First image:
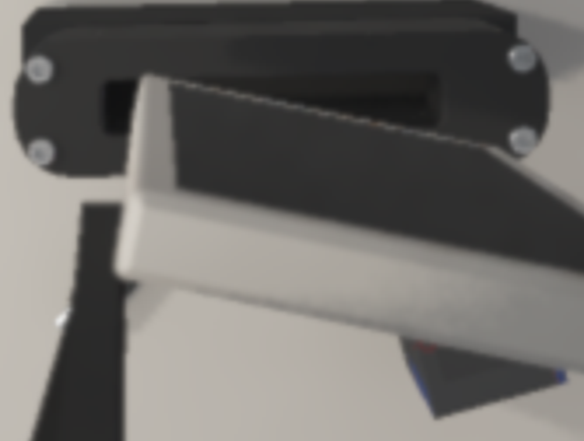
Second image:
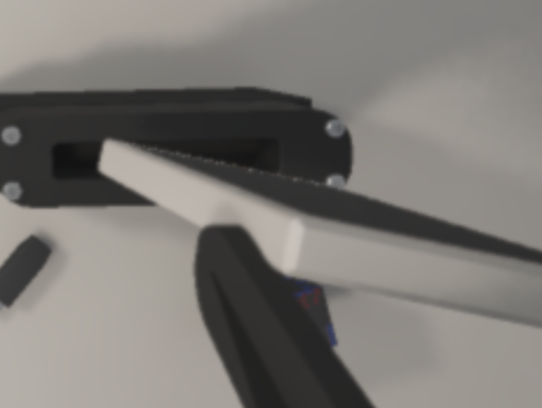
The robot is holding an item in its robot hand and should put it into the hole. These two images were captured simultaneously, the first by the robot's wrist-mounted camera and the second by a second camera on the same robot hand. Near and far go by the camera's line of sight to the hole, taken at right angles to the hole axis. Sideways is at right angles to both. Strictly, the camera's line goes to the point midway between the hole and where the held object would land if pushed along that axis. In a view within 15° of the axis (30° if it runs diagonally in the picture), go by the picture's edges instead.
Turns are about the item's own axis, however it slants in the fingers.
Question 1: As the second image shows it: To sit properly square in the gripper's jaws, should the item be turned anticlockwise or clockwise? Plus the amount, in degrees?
Anticlockwise, 13 degrees
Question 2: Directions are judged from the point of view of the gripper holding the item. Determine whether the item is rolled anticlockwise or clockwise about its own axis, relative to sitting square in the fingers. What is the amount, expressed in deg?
Clockwise, 13 degrees
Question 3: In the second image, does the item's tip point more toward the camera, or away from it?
Away
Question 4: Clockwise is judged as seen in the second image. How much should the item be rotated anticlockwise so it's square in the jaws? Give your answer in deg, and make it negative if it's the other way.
13
